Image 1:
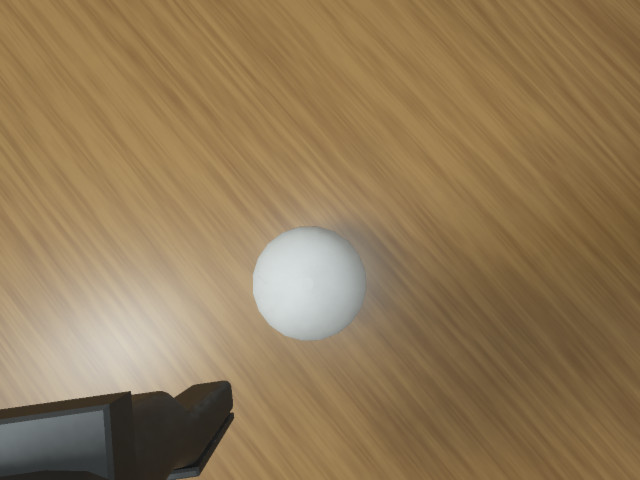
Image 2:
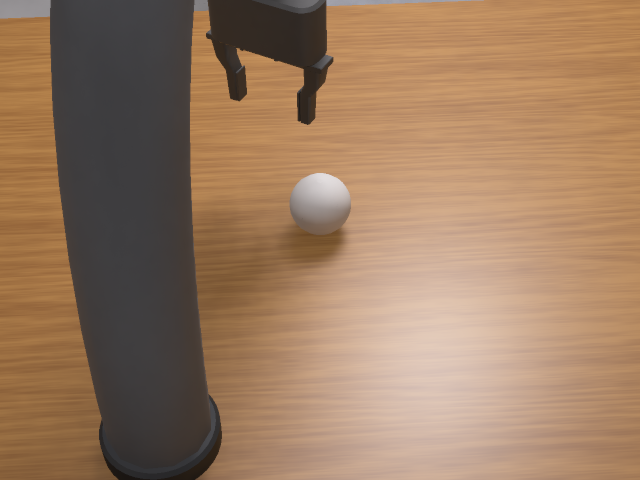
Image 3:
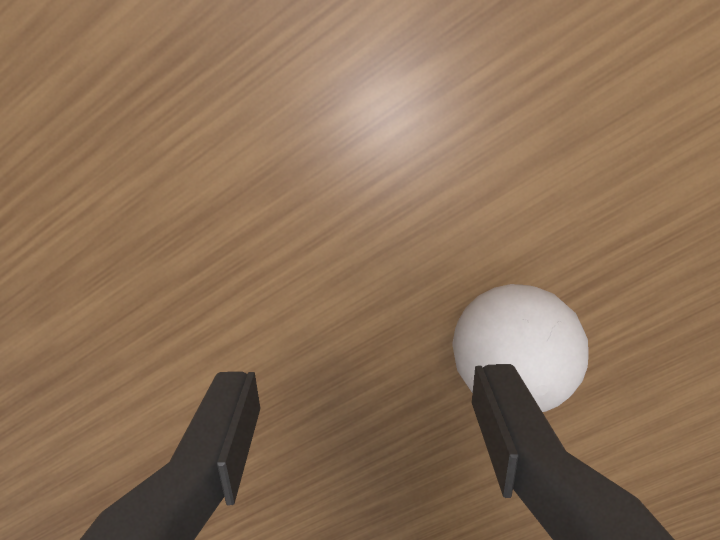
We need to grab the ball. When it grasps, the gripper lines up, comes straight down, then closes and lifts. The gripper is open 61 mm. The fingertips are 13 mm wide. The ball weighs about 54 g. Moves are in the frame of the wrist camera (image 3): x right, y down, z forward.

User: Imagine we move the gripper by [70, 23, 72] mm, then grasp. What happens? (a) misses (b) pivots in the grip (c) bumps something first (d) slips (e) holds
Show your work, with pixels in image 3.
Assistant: Open fingertips: [453, 398] and [590, 394]
Their height above the table: 35 mm
Way in: clear.
The fingers overlap it by 16 mm from their tips.
They meet a corner or a slope.
That's too steep for friction to hold.
Answer: d

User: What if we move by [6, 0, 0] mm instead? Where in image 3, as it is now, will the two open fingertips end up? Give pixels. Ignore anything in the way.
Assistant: [278, 389] and [493, 384]

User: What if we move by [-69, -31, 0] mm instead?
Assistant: [15, 281] and [230, 275]

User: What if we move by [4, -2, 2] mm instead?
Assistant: [274, 382] and [486, 376]

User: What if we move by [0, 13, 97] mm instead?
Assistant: [302, 364] and [424, 361]

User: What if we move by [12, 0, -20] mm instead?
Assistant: [291, 412] and [545, 405]

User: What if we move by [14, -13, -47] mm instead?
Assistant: [275, 385] and [615, 376]

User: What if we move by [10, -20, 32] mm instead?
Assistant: [305, 308] and [478, 303]

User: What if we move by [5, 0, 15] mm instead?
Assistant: [283, 376] and [476, 371]
